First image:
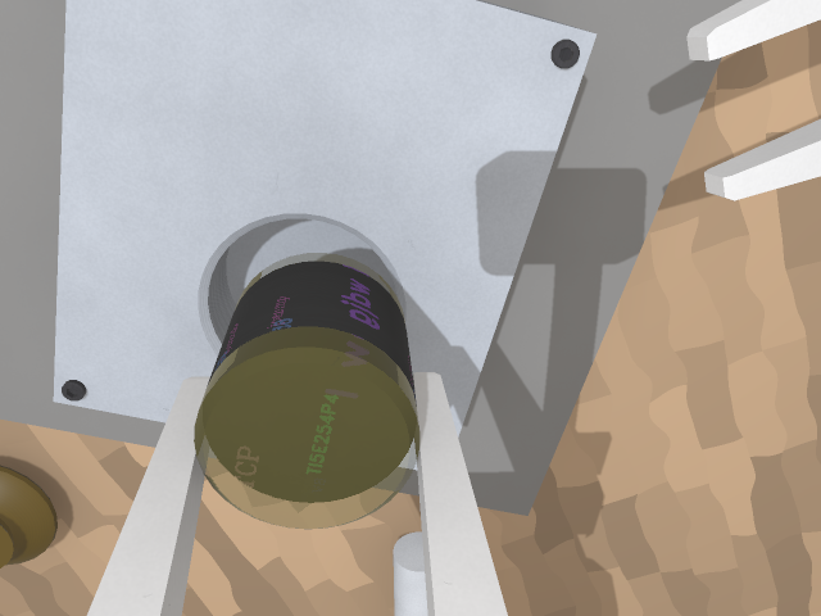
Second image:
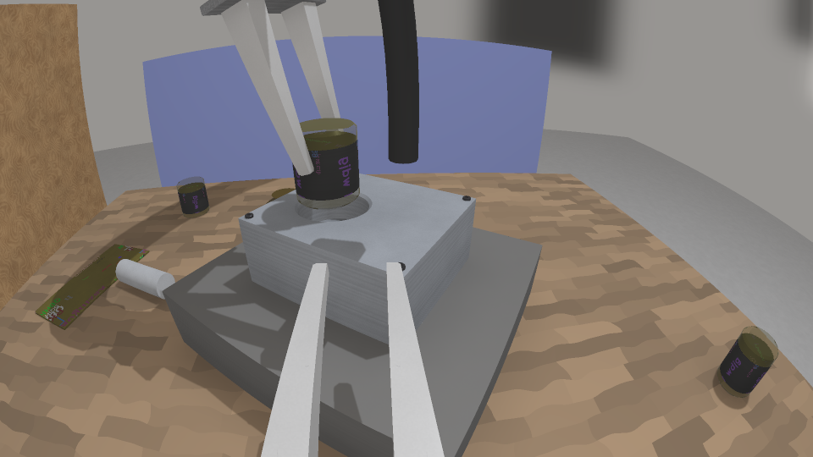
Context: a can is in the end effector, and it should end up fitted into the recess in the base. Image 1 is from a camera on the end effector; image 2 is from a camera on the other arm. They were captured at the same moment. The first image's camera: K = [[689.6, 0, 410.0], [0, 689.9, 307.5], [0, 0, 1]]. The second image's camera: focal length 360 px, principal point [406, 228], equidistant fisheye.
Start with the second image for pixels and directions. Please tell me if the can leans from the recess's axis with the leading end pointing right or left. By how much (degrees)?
right, 1°

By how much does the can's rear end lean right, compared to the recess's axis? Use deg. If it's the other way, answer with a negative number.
-1

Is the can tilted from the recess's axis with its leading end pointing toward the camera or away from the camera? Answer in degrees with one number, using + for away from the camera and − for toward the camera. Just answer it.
2

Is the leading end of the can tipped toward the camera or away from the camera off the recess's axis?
away

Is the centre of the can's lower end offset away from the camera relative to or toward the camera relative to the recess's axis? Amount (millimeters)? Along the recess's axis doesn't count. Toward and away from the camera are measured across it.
toward, 4.5 mm

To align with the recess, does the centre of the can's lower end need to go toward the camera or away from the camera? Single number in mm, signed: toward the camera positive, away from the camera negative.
-4.5

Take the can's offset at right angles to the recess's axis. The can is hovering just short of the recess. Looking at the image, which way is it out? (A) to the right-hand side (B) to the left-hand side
B
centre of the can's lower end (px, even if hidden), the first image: [320, 328]
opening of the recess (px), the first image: [302, 312]
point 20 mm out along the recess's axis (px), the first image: [292, 351]
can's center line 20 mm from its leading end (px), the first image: [316, 370]
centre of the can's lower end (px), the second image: [328, 196]
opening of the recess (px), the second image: [333, 204]
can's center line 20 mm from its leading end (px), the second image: [326, 168]
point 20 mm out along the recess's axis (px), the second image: [331, 176]
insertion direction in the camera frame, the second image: [-0.03, 0.88, 0.47]
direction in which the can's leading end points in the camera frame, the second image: [-0.01, 0.86, 0.51]
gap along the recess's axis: 7.9 mm
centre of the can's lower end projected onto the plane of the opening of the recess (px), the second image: [329, 207]
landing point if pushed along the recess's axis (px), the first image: [323, 314]
